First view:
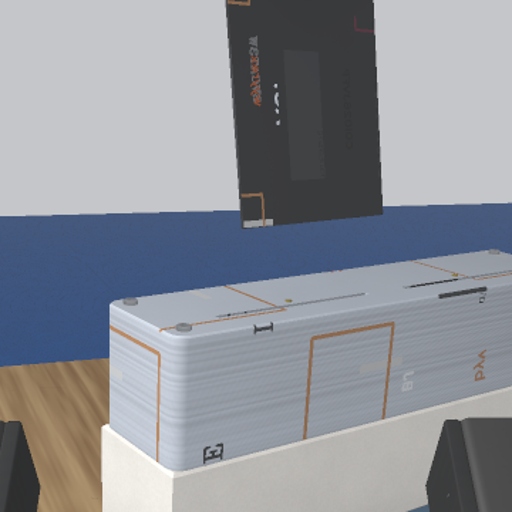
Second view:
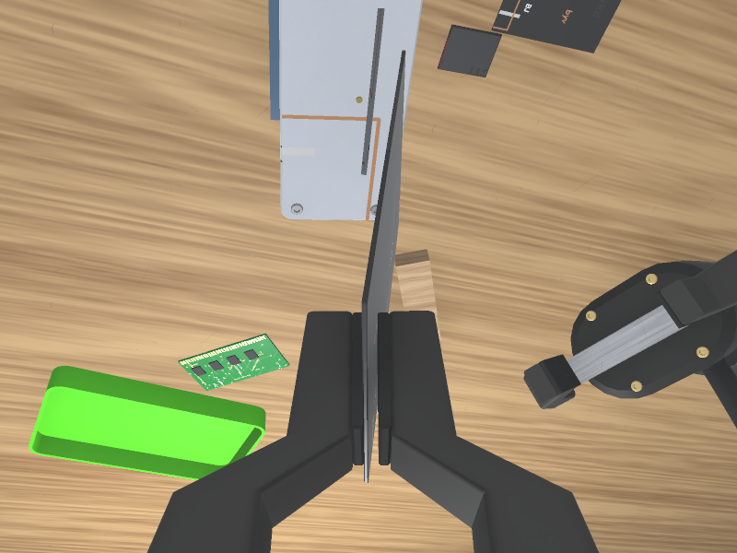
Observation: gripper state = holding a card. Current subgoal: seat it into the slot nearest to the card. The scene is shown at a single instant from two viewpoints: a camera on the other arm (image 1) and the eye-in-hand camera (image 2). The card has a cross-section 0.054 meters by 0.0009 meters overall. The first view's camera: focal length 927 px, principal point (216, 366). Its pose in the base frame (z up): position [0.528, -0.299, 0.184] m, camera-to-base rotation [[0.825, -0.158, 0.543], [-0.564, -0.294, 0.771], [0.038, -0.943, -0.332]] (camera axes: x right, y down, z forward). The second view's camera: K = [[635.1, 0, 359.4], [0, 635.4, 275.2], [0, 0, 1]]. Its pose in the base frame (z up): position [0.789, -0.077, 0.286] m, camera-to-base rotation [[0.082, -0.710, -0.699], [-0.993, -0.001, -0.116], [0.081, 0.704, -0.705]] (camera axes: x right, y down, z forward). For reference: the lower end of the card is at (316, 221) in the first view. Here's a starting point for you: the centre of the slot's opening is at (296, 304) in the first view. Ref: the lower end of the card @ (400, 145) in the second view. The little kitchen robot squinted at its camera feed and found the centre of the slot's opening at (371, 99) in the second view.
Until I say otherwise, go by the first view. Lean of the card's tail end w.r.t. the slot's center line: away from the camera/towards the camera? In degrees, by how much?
away, 9°
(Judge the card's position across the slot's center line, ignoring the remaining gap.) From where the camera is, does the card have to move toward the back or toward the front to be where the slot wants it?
back
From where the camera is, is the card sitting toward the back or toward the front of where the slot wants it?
front
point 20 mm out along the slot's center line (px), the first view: (301, 235)
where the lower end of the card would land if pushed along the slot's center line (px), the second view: (390, 99)
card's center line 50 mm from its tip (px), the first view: (305, 29)
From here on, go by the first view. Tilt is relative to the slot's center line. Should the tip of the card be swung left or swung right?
It should be swung left.
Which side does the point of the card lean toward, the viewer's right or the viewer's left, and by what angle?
The viewer's right, 7°
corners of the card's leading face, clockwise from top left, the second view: (401, 55), (405, 55), (399, 218), (396, 218)
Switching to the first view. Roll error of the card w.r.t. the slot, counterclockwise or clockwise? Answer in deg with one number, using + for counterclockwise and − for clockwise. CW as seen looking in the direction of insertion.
+5
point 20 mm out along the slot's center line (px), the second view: (378, 136)
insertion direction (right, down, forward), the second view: [-0.08, -0.70, 0.71]
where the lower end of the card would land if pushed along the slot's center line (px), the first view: (310, 309)
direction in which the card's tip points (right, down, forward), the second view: [0.12, -0.69, 0.71]
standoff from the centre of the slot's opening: 25 mm
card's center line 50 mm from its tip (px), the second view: (383, 269)
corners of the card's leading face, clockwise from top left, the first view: (245, 228), (377, 215), (379, 215), (247, 228)
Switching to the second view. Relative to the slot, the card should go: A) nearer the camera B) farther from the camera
A
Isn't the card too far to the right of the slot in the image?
Yes
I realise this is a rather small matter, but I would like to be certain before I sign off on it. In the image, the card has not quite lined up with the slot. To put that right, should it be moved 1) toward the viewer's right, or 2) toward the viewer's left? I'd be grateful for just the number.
2
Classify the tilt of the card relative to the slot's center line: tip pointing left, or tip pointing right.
right
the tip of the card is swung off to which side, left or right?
right
